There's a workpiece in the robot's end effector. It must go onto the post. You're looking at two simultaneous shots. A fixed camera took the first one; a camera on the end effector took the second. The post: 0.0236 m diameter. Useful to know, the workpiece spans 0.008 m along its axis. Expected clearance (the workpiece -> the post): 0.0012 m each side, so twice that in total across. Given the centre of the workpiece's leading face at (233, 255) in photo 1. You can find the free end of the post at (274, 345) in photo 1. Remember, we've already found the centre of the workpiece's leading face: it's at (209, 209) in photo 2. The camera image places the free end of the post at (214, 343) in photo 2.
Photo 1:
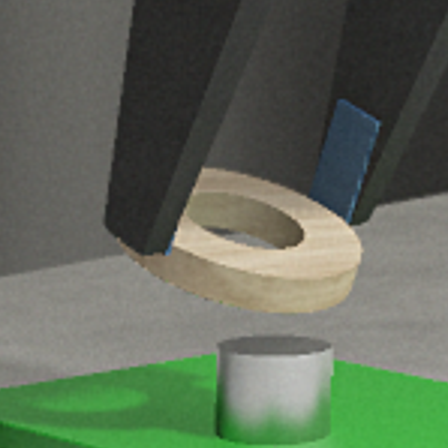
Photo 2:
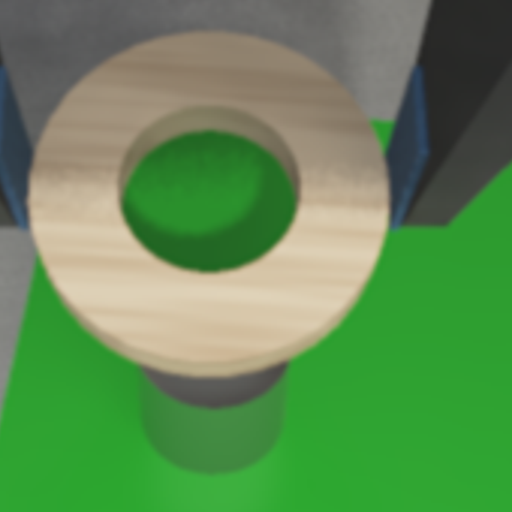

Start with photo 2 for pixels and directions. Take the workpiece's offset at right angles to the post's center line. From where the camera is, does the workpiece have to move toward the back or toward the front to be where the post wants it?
front
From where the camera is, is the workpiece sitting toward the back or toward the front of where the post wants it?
back
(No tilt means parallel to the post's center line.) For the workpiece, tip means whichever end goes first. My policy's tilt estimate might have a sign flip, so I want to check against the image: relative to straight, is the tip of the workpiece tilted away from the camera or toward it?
The tip is tilted away from the camera.
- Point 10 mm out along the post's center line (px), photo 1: (275, 297)
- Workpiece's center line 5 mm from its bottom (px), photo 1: (240, 233)
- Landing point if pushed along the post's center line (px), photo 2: (208, 286)
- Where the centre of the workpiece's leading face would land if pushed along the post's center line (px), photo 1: (232, 339)
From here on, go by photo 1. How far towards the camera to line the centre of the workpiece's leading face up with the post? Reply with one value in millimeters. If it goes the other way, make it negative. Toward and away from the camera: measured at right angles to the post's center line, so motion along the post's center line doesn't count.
+7.3
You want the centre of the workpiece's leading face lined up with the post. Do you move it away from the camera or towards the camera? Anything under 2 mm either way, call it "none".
Towards
